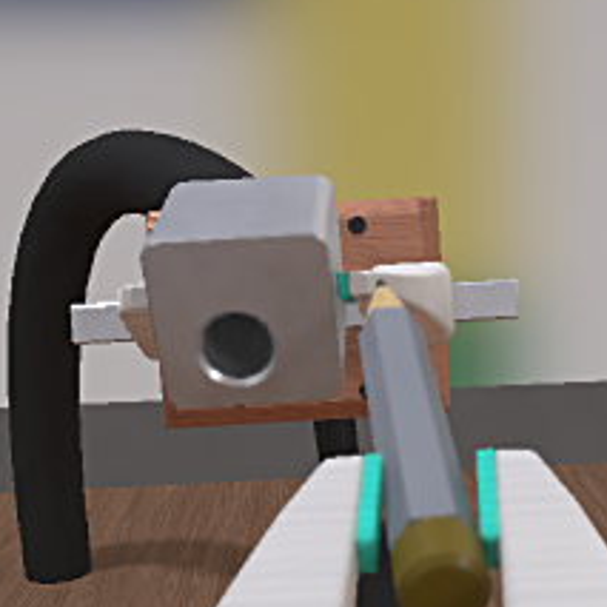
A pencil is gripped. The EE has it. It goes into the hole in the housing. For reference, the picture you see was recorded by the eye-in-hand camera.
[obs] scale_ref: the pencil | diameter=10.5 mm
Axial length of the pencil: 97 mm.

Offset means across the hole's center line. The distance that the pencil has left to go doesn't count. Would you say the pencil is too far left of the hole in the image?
No

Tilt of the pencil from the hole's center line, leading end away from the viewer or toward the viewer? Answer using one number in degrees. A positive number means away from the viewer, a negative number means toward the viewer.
1

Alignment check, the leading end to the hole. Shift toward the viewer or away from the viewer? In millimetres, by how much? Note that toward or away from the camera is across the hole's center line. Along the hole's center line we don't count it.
away, 17.0 mm

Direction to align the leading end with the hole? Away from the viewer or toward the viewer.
away
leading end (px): (380, 282)
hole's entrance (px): (236, 349)
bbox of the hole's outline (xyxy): [200, 315, 272, 381]
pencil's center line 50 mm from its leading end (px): (406, 407)
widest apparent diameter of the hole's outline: 73 px
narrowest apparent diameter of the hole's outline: 64 px
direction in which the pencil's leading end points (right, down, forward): [-0.14, -0.51, 0.85]
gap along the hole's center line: 0.2 mm
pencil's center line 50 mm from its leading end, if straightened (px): (380, 410)
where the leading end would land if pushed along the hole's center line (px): (380, 282)
